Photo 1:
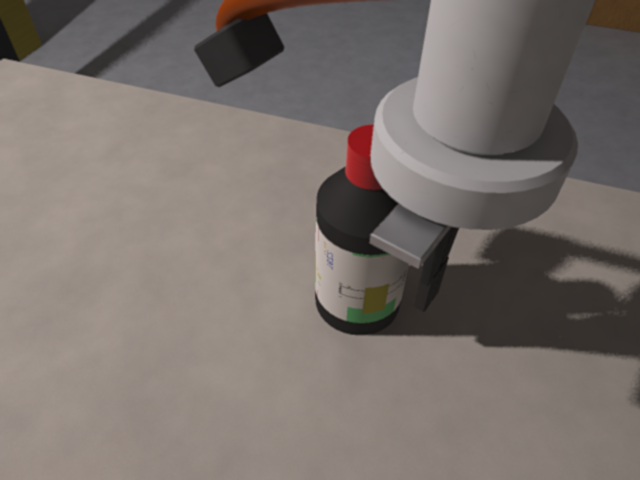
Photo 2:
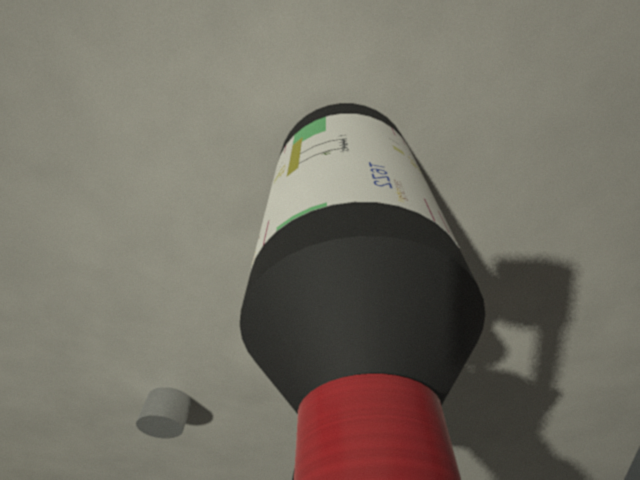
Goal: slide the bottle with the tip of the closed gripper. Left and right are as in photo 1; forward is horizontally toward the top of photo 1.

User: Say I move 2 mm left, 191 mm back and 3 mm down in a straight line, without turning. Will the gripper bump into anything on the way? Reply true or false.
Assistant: false
